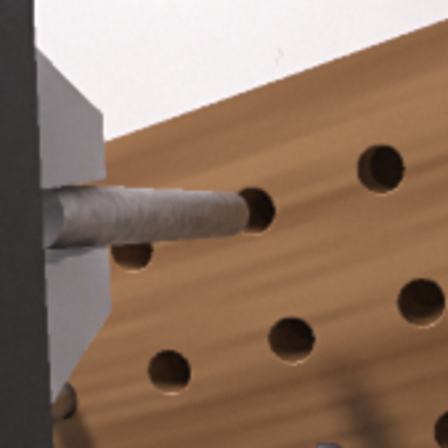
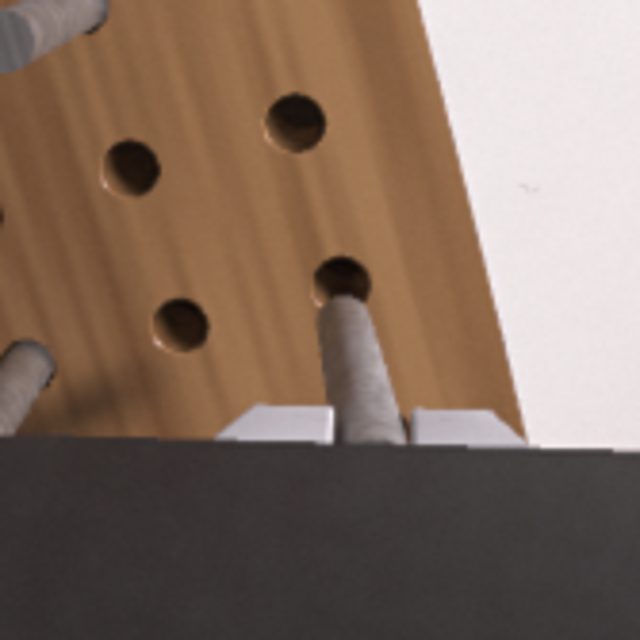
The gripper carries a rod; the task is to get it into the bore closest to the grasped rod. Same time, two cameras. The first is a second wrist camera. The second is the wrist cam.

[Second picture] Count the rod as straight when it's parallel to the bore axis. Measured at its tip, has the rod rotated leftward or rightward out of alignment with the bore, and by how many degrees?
Leftward, 4°

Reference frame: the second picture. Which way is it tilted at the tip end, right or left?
left

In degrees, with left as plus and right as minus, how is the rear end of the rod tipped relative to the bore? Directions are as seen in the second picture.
-4°

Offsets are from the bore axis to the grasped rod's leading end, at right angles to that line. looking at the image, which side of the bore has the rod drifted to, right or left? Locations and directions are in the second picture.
right

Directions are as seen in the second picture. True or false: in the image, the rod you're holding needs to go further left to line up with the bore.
True

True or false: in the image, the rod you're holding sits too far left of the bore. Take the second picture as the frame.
False

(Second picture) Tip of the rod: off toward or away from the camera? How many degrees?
Away, 5°
